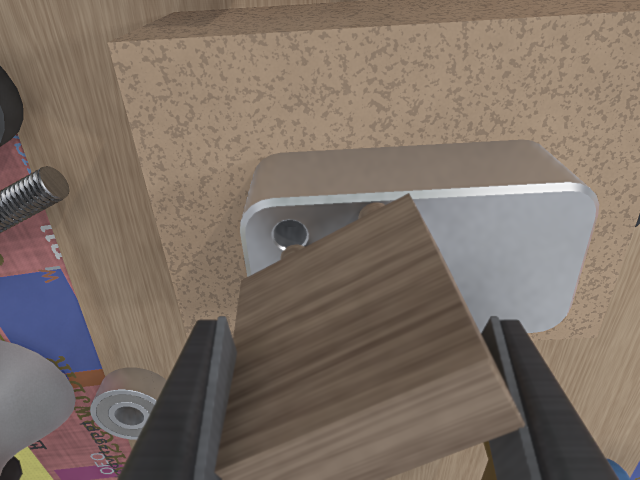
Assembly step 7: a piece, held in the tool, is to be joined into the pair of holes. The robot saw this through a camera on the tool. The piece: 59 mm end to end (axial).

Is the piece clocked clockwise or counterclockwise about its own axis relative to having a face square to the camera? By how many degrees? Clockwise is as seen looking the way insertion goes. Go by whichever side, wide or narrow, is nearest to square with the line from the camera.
22° counterclockwise
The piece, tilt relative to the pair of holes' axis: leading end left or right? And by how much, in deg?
3° left
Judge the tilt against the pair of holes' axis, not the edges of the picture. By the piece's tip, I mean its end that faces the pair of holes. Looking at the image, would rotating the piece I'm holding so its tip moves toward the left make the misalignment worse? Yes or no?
Yes
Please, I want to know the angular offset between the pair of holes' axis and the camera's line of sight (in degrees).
31
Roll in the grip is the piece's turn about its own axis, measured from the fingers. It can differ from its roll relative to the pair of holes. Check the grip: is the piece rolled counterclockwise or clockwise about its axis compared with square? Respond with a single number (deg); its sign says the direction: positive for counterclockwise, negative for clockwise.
30
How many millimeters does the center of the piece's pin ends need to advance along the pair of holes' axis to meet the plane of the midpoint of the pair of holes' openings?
1.7 mm
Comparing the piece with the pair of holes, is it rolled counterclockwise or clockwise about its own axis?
counterclockwise
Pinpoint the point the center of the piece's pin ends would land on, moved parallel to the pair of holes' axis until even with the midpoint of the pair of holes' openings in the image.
(334, 233)
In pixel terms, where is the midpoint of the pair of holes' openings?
(334, 233)
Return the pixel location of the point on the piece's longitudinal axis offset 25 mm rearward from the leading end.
(344, 300)
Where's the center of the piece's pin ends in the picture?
(334, 236)
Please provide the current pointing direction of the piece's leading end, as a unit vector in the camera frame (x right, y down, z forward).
[-0.06, -0.53, 0.85]
